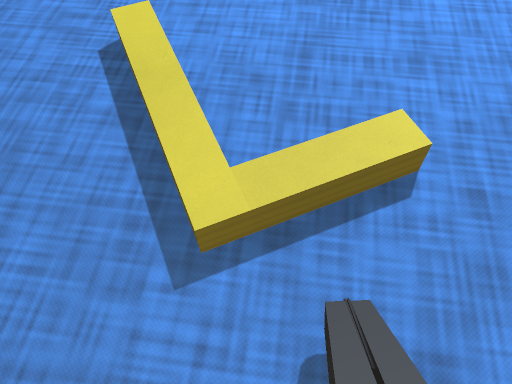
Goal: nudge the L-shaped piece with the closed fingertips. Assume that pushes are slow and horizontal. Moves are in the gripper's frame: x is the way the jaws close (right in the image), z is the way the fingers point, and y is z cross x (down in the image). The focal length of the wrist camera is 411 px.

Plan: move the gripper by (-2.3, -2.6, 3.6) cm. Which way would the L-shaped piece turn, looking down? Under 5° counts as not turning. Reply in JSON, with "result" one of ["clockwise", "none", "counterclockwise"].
{"result": "none"}

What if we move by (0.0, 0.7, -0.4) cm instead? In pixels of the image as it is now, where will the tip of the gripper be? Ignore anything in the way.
(347, 341)
